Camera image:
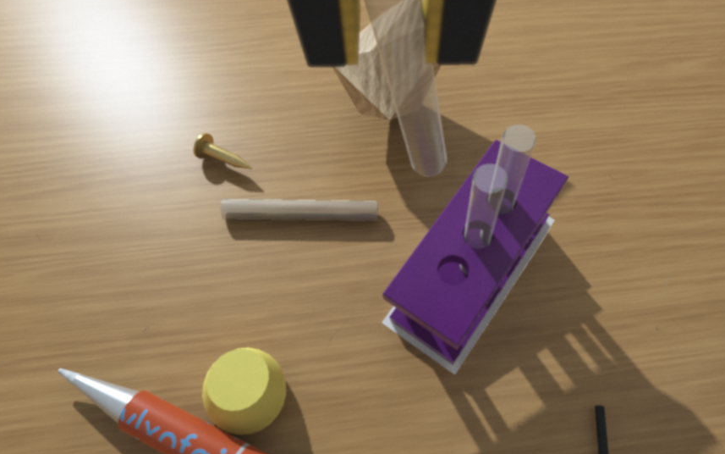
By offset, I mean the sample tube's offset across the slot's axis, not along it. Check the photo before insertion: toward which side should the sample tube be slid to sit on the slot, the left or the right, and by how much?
The right, 7.7 mm
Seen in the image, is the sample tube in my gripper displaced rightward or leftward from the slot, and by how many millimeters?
Leftward, 7.7 mm
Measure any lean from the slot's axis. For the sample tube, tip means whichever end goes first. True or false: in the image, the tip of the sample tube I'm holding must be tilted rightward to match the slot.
False
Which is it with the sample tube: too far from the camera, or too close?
Too far from the camera, 10.2 mm.
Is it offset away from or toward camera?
Away
